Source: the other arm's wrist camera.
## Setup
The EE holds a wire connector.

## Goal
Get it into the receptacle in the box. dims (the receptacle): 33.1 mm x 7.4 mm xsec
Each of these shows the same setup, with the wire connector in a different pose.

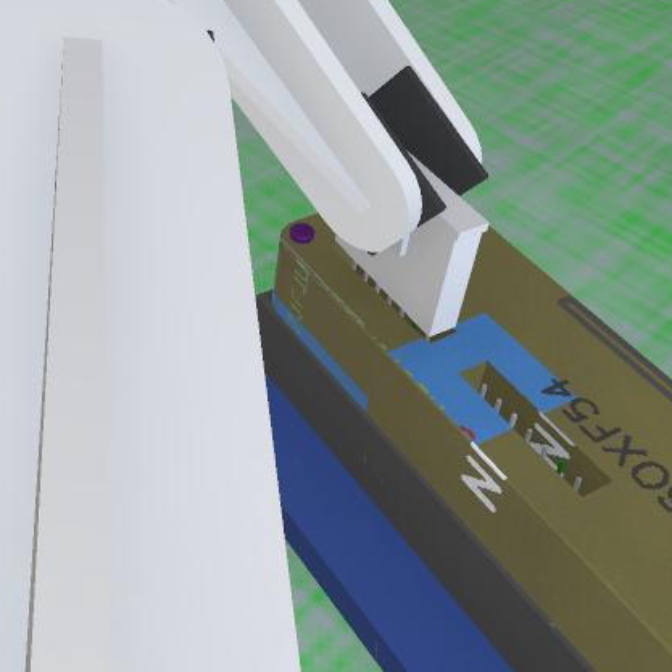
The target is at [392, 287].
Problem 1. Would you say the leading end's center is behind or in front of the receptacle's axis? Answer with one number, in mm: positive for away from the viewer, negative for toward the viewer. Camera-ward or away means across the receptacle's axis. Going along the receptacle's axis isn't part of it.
-0.2
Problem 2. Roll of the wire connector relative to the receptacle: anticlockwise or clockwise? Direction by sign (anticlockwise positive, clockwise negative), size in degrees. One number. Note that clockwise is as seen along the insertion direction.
0
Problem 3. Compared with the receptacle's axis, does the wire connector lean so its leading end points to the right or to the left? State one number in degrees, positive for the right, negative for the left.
-1
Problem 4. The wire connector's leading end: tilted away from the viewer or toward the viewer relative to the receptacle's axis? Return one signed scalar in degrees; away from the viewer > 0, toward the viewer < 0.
1
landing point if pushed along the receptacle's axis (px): [391, 288]
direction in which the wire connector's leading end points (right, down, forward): [-0.09, 0.80, 0.60]
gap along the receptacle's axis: 1.5 mm

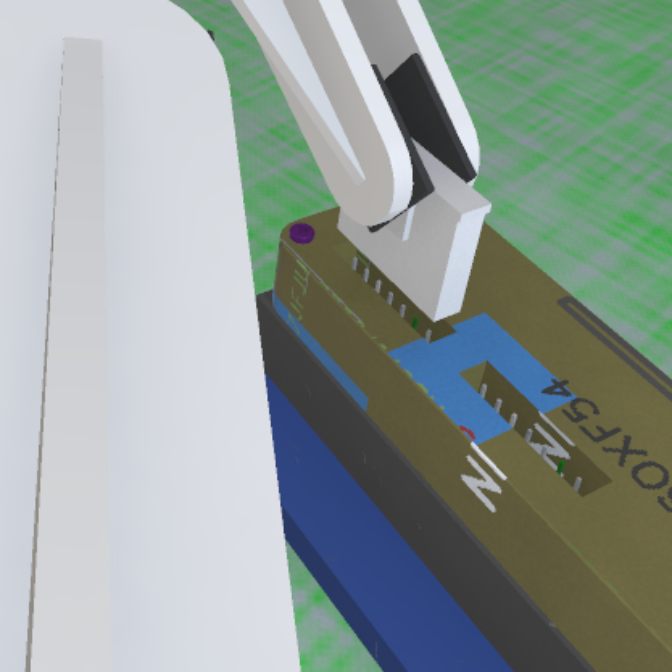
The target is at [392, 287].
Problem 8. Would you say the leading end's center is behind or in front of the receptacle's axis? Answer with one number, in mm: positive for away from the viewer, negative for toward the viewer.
0.0
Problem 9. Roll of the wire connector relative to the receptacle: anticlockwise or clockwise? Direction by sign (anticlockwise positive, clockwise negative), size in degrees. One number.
0
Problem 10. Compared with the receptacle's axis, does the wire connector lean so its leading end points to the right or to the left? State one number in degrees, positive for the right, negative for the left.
0
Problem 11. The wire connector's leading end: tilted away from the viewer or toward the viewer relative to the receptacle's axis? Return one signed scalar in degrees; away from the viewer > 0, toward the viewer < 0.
0
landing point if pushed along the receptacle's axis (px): [392, 287]
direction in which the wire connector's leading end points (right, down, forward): [-0.07, 0.81, 0.59]
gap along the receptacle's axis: 5.0 mm

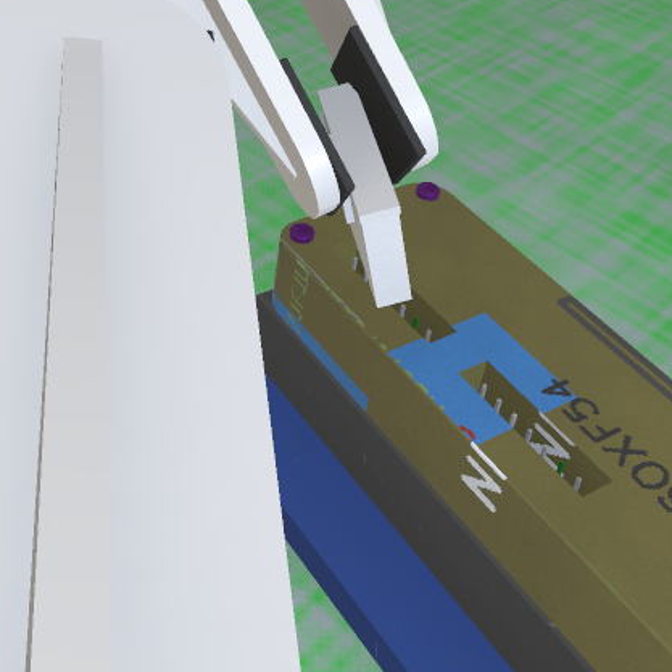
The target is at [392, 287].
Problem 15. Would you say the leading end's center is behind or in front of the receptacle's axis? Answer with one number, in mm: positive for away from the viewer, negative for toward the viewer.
-4.4
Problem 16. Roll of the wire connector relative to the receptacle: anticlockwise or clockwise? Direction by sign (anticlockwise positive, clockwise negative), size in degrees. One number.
-22
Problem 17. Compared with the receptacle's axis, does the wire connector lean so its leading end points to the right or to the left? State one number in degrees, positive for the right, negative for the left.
13
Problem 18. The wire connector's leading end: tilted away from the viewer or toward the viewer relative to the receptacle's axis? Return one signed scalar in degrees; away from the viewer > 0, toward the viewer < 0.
14
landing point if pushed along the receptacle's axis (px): [363, 296]
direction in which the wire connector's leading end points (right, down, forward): [0.20, 0.68, 0.70]
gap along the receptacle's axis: 14.3 mm

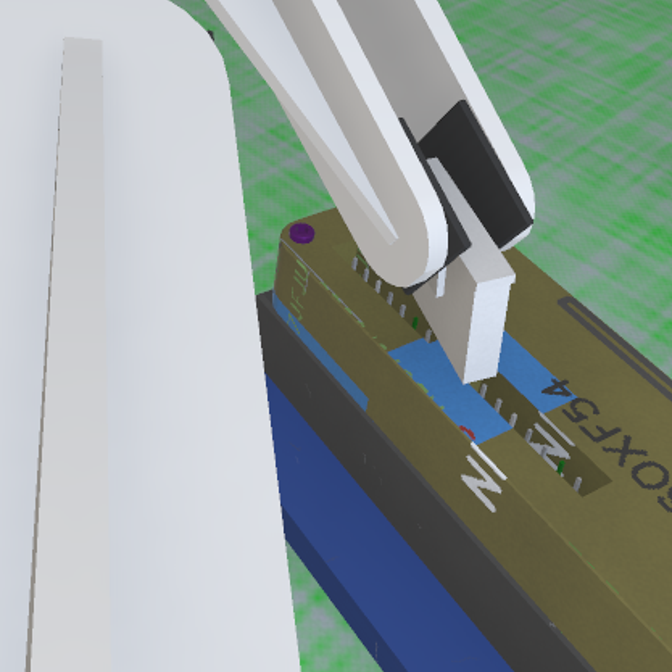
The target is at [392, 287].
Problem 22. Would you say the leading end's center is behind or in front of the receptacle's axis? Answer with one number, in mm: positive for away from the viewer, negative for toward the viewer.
-10.1
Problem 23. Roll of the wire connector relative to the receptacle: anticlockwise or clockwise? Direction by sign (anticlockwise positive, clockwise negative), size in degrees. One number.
-16
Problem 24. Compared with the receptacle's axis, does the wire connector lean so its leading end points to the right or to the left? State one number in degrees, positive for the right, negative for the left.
5
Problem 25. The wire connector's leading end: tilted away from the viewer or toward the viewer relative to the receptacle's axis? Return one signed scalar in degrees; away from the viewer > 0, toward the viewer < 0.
5
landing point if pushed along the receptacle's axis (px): [441, 333]
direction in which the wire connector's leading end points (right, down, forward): [0.05, 0.77, 0.64]
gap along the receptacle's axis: 3.5 mm

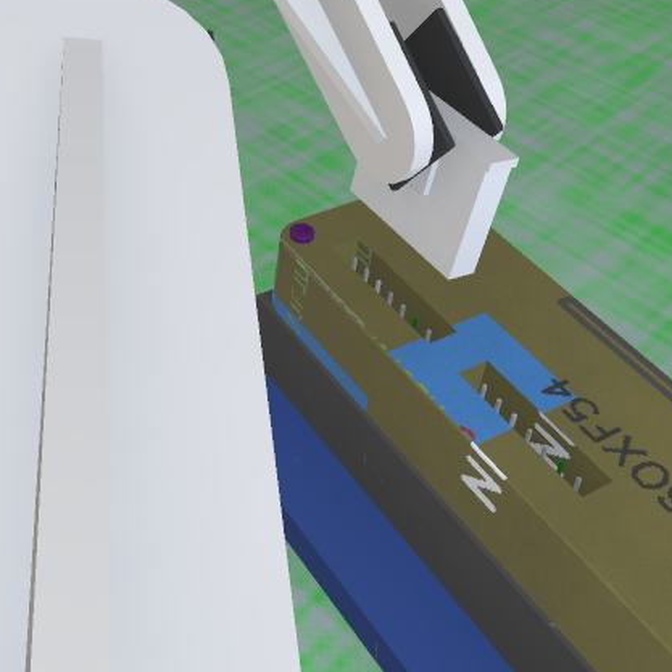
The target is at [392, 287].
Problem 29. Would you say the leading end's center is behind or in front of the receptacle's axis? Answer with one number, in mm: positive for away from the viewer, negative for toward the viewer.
4.1
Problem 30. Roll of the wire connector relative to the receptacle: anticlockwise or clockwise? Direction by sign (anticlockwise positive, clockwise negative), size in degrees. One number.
0
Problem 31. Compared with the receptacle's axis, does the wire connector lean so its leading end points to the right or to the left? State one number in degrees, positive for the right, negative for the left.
-5
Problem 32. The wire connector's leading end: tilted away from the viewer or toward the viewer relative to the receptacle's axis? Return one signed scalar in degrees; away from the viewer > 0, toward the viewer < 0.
-5
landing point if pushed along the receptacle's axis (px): [399, 276]
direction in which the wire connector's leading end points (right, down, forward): [-0.17, 0.83, 0.52]
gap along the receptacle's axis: 12.3 mm

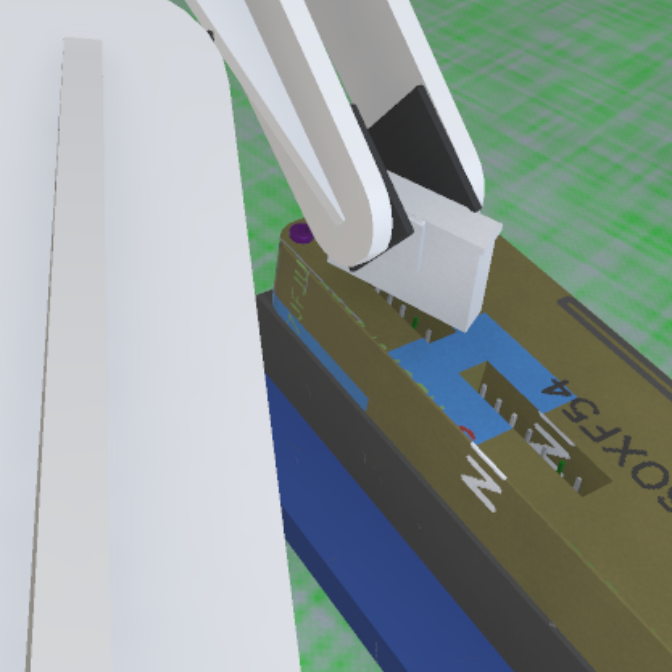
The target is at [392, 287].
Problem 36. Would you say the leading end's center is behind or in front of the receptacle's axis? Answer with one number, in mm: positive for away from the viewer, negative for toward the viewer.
-0.3
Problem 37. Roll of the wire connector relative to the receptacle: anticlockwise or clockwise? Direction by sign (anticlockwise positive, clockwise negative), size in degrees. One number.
23
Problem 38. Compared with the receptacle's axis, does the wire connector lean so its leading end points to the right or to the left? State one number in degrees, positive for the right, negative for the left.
3
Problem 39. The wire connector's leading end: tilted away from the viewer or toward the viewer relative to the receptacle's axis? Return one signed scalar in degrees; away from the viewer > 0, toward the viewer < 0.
13
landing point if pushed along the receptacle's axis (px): [401, 290]
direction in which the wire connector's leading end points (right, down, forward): [0.04, 0.68, 0.73]
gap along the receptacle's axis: 1.2 mm

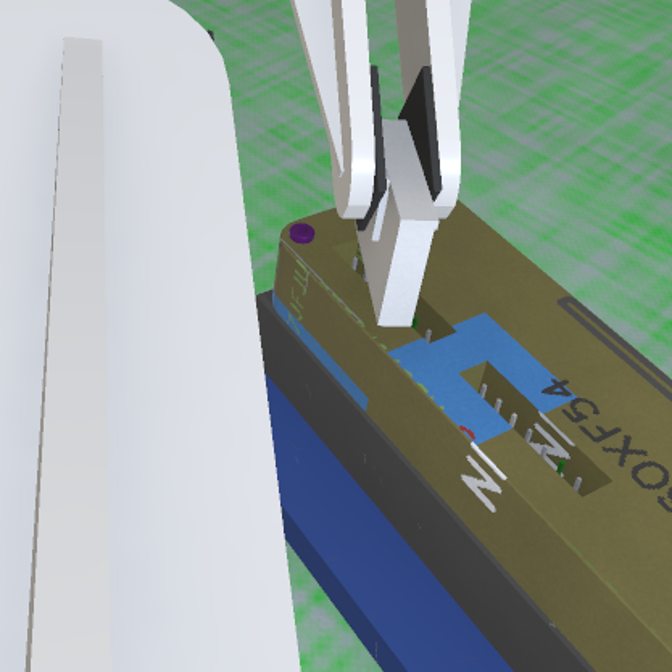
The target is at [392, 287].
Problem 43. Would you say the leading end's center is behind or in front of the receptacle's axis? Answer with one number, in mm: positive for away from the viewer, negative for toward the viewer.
2.6
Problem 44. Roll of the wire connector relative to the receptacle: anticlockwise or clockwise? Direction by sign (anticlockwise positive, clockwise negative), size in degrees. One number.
-28
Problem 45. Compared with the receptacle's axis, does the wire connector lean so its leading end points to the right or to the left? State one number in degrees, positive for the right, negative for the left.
-1
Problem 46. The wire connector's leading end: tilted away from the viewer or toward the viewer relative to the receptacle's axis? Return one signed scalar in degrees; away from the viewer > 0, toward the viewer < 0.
0
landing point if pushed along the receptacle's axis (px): [380, 277]
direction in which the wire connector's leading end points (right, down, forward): [-0.08, 0.81, 0.58]
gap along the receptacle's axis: 1.0 mm

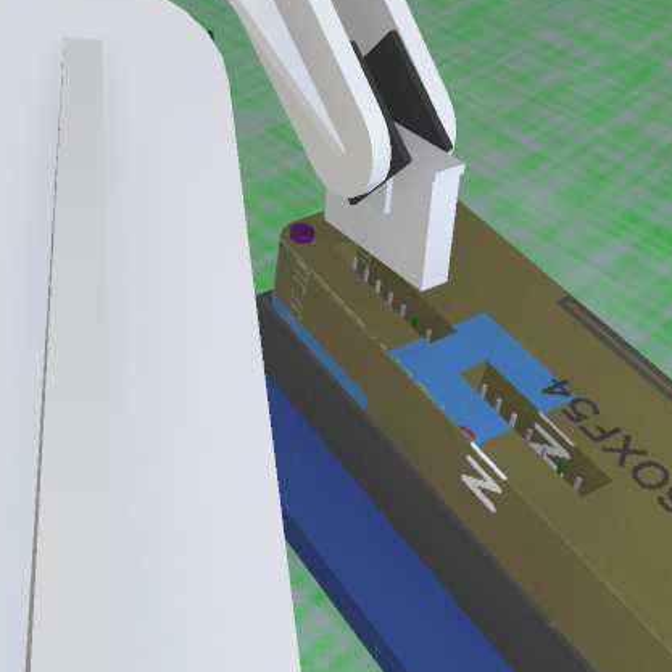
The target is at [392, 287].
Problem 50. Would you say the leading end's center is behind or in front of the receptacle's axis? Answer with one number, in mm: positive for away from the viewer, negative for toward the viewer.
6.1
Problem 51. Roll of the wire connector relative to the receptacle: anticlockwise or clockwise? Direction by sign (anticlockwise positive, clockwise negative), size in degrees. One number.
1
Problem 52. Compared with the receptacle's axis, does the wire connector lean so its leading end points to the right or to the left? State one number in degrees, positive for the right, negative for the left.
5
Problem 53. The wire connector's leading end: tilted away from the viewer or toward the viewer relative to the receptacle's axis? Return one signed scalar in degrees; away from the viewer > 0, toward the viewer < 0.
-6
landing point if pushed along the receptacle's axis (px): [379, 266]
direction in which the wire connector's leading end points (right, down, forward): [-0.01, 0.88, 0.48]
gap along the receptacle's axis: 4.4 mm
